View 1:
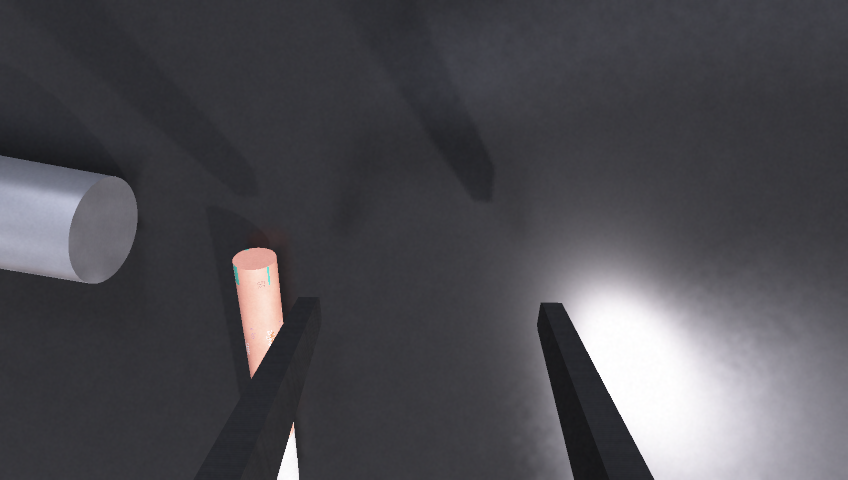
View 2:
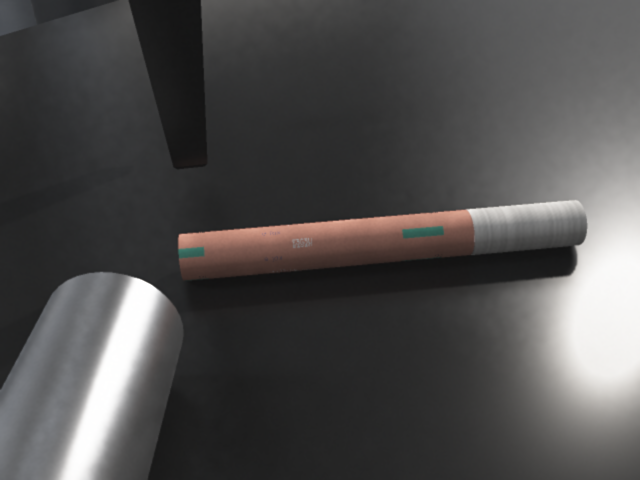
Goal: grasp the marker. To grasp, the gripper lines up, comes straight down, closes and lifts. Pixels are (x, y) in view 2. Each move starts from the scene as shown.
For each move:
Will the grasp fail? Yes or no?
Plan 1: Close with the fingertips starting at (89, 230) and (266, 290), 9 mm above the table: Yes
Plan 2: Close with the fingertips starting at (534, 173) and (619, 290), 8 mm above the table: No
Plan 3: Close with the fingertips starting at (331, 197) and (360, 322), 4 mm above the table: No
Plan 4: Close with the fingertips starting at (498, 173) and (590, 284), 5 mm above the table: No
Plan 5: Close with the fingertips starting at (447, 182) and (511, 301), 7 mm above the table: No
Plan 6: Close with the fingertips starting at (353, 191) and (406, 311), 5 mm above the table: No
